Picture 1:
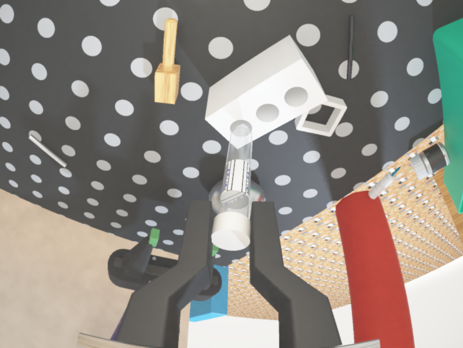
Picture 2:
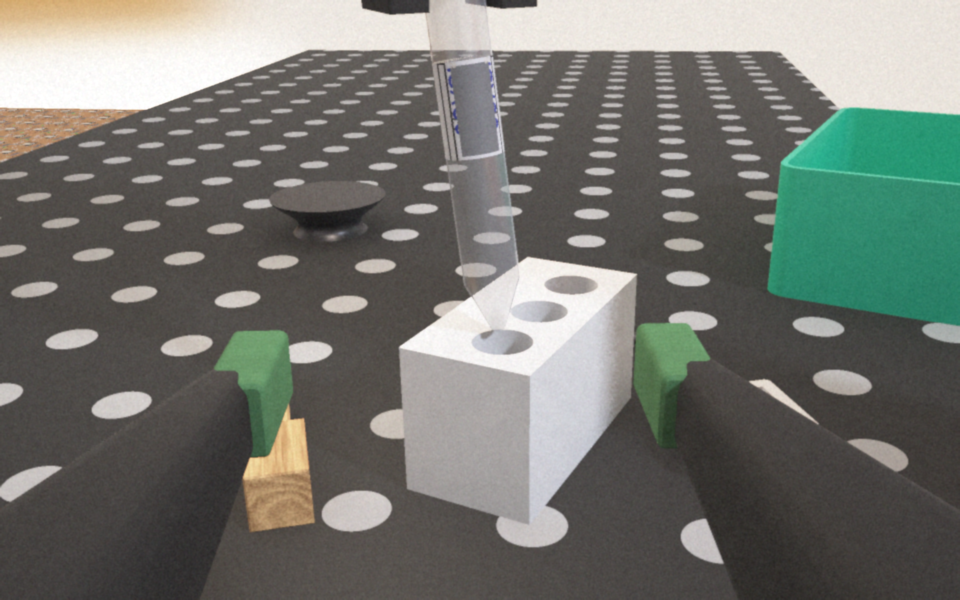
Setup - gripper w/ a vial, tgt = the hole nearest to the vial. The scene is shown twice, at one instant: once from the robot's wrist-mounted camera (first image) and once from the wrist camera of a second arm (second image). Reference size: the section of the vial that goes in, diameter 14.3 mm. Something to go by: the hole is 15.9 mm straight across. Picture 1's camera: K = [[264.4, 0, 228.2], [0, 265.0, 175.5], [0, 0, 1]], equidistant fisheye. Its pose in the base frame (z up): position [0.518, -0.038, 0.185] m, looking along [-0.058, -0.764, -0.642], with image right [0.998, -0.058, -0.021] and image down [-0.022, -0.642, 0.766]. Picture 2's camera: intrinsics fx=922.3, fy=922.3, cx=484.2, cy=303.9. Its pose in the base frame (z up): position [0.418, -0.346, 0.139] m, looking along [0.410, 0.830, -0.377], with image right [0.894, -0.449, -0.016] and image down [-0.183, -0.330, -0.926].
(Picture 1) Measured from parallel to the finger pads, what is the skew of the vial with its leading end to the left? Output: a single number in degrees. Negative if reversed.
-4
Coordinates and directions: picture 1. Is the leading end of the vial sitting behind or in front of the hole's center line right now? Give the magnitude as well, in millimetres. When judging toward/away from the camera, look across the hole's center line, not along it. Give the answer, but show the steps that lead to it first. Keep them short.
Picture 1: leading end at (242, 125), hole at (241, 128)
Picture 2: leading end at (498, 328), hole at (502, 341)
Let g be the gap along the axis, d the offset away from picture 1's camera, and s the offset to the right in picture 1
s ≈ 1.1 mm
In picture 1 it looks -2.2 mm out along the axis: 0.64 g + 0.77 d = -2.2
In picture 2 it looks 3.5 mm out along the axis: 0.91 g - 0.37 d + 0.19 s = 3.5
Solving: g = 1.8 mm, d = -4.4 mm
Final answer: 4.4 mm in front
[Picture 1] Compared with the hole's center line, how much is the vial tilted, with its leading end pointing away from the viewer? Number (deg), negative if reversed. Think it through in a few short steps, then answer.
If it were straight, the vial would be seen about 39° from end-on
It's seen about 33° from end-on
Its rear end leans 39 - 33 = 6° toward the viewer, so its leading end points away from the viewer
Final answer: 6
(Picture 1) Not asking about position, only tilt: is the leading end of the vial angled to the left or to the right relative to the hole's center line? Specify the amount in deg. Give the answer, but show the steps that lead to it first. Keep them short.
Leading end at (242, 125)
50 mm back along its center line: (237, 175)
If it were straight, that would be at (243, 182)
The difference has a component of 6.4 px to the left
At about 1.83 px/mm, that's 6.4 / 1.83 = 3.5 mm
Its rear end leans asin(3.5 / 50) = 4° that way, so its leading end points to the right
Final answer: 4 degrees right
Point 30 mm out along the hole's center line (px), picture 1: (241, 159)
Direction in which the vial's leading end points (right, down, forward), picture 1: [0.10, -0.69, 0.72]
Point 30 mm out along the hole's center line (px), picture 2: (501, 228)
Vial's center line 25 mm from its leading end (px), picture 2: (485, 234)
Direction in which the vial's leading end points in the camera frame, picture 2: [0.13, 0.94, 0.31]
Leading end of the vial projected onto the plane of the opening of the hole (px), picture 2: (498, 334)
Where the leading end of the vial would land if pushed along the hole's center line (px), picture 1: (242, 123)
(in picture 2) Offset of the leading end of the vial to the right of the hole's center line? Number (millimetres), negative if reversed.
-1.0
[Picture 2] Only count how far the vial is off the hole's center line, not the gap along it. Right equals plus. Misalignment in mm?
-1.0 mm
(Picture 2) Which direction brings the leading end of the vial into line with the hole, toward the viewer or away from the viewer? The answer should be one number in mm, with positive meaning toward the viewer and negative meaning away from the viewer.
4.5
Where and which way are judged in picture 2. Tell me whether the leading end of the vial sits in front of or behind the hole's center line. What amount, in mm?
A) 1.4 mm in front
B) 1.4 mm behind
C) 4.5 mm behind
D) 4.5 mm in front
C
